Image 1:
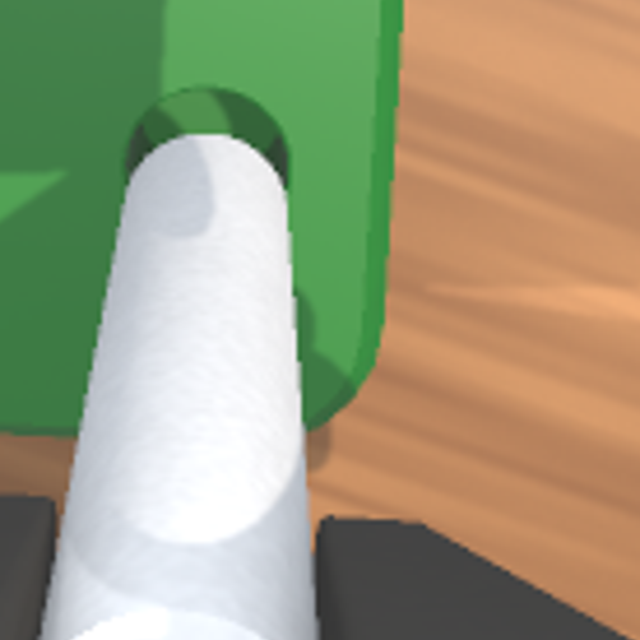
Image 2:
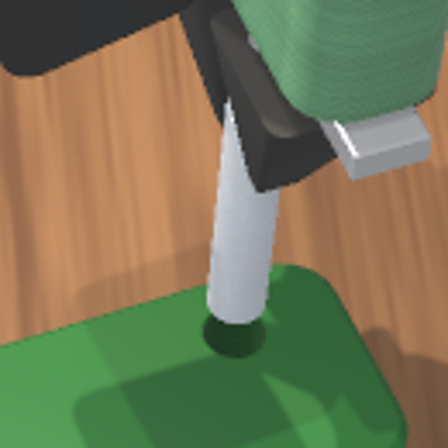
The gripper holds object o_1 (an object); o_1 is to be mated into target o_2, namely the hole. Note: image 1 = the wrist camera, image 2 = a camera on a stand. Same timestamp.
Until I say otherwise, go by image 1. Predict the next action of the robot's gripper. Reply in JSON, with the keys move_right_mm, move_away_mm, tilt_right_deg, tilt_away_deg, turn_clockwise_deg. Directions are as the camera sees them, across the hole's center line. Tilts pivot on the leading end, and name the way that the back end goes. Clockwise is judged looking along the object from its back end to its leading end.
{"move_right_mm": -0.1, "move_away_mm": 0.3, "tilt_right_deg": 0, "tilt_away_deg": 0, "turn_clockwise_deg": 0}
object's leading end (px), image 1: (205, 211)
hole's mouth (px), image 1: (206, 168)
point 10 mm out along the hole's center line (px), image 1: (203, 220)
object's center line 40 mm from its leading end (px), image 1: (185, 549)
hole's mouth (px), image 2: (234, 331)
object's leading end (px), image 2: (236, 300)
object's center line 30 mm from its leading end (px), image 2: (248, 193)
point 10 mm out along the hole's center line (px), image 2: (238, 298)
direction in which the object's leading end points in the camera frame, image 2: [-0.08, 0.61, 0.79]
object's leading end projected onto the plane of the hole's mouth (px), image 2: (232, 331)
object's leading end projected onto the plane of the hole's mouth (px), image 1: (208, 164)
